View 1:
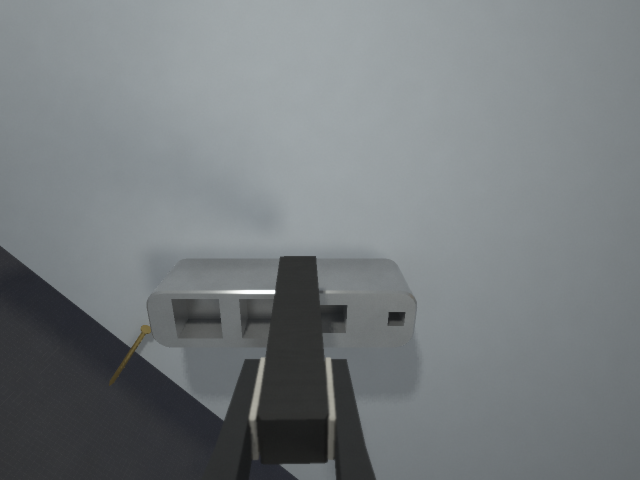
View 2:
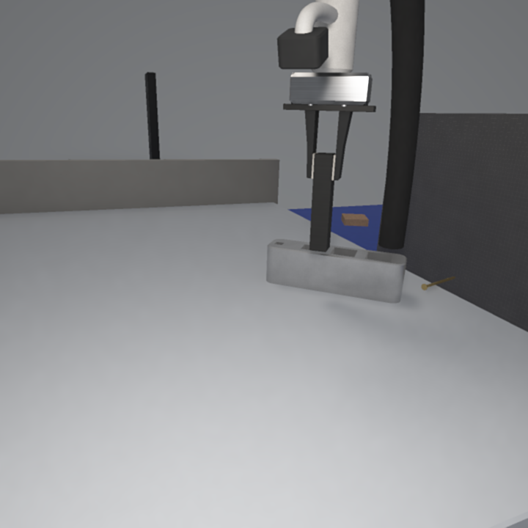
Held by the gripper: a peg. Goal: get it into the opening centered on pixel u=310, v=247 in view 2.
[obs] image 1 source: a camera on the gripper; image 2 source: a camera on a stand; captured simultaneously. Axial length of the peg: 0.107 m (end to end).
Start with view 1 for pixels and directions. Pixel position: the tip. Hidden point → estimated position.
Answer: [298, 271]
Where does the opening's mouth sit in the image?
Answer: [330, 319]
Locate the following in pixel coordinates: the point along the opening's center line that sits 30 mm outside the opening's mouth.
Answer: [332, 350]
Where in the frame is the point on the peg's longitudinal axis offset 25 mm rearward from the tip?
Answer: [297, 294]
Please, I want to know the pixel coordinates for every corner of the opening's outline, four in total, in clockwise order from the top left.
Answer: [313, 304], [347, 304], [346, 333], [313, 333]
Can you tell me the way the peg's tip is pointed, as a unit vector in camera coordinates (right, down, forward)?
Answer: [-0.02, -0.36, 0.93]
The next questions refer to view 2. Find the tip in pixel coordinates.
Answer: [319, 249]
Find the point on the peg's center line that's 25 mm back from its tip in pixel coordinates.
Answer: [320, 228]
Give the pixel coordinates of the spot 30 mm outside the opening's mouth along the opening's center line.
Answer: [312, 224]
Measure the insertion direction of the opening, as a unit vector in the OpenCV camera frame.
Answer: [-0.03, 0.94, 0.34]
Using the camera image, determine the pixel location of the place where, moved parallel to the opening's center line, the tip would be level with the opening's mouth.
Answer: [318, 259]
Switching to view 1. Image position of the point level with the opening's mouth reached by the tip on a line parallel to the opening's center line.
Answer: [298, 262]
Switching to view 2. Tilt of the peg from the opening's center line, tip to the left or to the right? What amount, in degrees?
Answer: 1 degree right
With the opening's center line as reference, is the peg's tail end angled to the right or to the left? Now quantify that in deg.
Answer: 1 degree left
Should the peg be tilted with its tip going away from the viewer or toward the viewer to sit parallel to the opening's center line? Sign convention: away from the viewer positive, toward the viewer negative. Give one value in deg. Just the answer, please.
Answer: 0
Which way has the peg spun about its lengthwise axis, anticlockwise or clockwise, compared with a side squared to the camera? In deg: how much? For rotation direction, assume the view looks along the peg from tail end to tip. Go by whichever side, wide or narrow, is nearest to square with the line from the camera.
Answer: 12 degrees clockwise
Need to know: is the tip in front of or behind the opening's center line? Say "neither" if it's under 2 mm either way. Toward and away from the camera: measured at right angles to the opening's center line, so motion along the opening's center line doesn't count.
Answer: in front
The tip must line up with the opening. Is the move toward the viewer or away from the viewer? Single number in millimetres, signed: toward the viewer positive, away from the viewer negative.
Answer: -42.9
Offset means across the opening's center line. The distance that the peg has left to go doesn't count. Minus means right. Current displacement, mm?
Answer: -10.7 mm
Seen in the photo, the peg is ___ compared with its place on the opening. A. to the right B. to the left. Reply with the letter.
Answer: A
